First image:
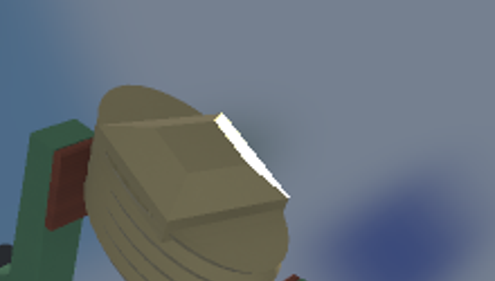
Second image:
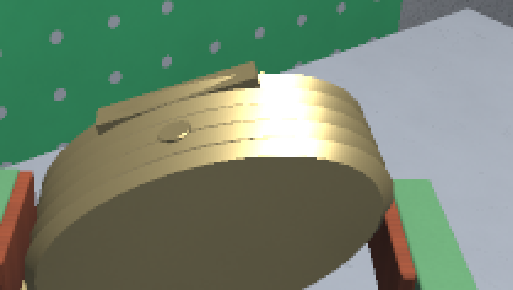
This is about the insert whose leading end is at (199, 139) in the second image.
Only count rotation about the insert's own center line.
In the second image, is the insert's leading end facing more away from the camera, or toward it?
away

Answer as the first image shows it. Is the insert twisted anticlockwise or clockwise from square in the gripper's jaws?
clockwise

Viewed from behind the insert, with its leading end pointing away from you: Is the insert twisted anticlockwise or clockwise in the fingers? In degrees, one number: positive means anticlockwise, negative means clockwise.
19

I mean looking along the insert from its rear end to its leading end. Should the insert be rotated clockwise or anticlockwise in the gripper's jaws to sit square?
clockwise

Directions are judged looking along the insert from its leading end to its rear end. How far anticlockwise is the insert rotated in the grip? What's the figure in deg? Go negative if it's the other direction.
-19
